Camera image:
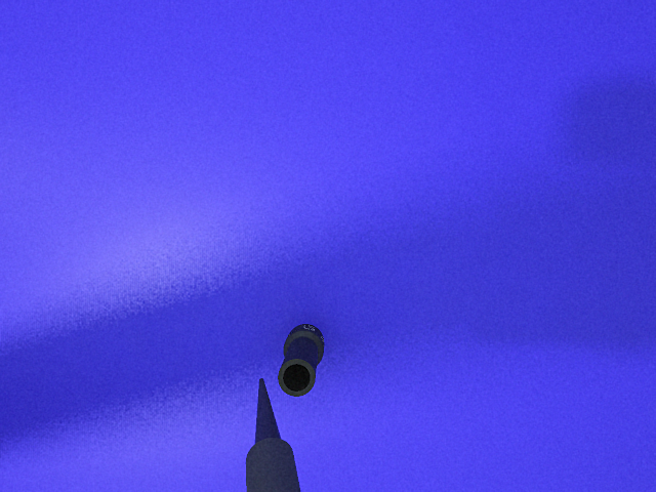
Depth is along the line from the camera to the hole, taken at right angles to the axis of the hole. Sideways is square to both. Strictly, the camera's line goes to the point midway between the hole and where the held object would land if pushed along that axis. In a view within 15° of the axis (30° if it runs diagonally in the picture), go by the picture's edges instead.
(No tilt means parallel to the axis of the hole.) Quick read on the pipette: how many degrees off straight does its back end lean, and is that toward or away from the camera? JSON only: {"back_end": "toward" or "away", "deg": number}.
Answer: {"back_end": "away", "deg": 7}

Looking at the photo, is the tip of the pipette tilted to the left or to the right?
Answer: To the left.

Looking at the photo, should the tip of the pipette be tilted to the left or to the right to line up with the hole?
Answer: To the right.

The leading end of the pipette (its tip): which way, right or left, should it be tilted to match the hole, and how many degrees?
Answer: Right, 16°

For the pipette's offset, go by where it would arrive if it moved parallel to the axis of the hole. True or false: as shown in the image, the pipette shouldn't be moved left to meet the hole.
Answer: True

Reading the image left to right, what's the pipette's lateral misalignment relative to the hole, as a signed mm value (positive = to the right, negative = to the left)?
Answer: -15 mm
